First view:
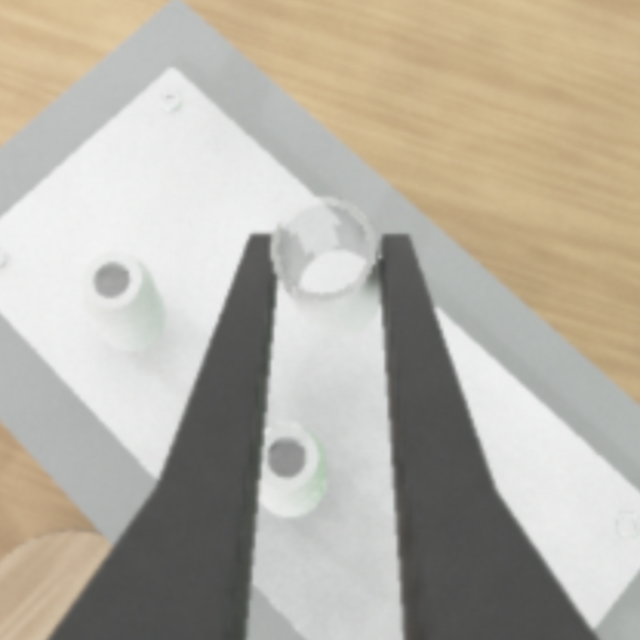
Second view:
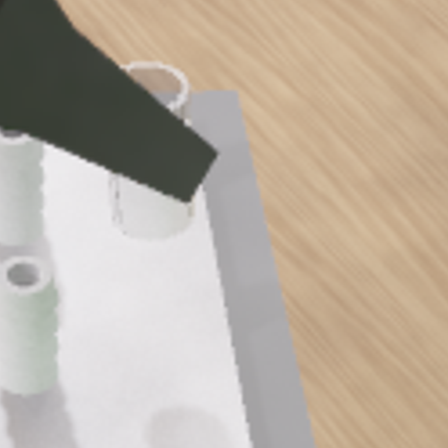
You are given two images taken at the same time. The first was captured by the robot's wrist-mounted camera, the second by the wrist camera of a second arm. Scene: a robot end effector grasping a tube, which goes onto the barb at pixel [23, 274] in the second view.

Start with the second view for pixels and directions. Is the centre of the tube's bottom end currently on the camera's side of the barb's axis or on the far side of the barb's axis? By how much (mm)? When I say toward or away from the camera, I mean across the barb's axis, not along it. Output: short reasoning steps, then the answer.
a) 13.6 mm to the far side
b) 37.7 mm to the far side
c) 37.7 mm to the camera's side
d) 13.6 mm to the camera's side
Lower end at [153, 214], barb at [23, 274]
Gap along the axis ≈ 2.2 mm
Pushed straight on, it lands at [153, 223]
Its miss has a component of 53.8 px away from the camera
Scale that way ≈ 3.95 px/mm
Offset = 53.8 / 3.95 = 13.6 mm
Final answer: a

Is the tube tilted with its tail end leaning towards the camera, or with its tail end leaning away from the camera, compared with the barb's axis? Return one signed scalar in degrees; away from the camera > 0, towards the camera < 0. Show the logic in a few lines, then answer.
If it were straight, the tube would be seen about 49° from end-on
It's seen about 50° from end-on
Its tail end leans 50 - 49 = 1° away from the camera, so its lower end points towards the camera
Final answer: 1

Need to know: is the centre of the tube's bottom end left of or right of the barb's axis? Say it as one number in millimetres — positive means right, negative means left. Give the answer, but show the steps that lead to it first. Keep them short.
Lower end at [153, 214], barb at [23, 274]
Gap along the axis ≈ 2.2 mm
Pushed straight on, it lands at [153, 223]
Its miss has a component of 128.4 px right
Scale that way ≈ 5.77 px/mm
Offset = 128.4 / 5.77 = 22.3 mm
Final answer: 22.3
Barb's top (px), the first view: [286, 457]
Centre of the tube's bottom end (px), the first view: [338, 289]
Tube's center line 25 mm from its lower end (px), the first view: [324, 250]
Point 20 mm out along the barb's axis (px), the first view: [282, 435]
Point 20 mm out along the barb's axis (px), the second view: [21, 183]
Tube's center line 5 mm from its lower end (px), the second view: [152, 192]
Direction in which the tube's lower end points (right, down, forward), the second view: [0.07, 0.63, 0.77]
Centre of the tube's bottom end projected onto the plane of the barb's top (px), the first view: [338, 293]
